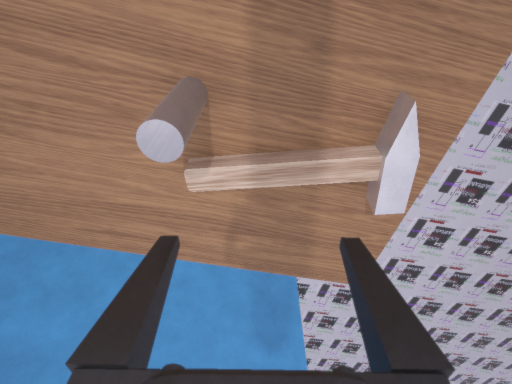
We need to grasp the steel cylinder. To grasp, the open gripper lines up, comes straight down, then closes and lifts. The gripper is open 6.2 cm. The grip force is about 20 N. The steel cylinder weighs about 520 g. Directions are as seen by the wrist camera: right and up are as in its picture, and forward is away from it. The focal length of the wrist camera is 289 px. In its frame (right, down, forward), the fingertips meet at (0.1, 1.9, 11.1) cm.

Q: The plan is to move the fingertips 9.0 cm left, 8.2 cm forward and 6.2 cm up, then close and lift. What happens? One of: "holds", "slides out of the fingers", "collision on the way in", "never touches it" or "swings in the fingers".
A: collision on the way in

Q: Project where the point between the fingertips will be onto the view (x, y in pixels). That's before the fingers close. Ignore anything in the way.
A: (123, 127)

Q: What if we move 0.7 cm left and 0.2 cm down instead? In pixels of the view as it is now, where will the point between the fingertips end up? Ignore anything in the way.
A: (240, 245)

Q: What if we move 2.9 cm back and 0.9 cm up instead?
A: (260, 224)

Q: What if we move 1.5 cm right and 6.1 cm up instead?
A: (297, 82)

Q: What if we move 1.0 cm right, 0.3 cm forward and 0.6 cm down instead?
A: (285, 255)
